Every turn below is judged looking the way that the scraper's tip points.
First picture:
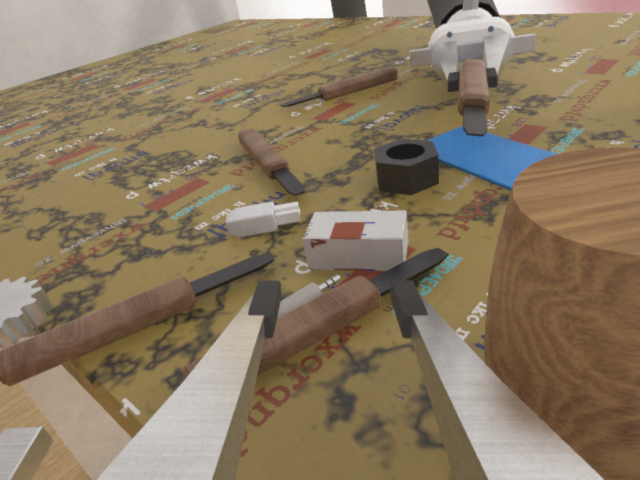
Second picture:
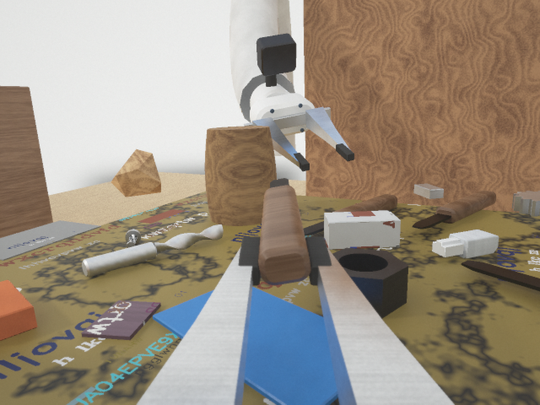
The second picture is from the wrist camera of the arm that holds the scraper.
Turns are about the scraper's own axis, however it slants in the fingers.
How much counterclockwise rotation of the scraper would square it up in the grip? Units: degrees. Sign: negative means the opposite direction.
-10
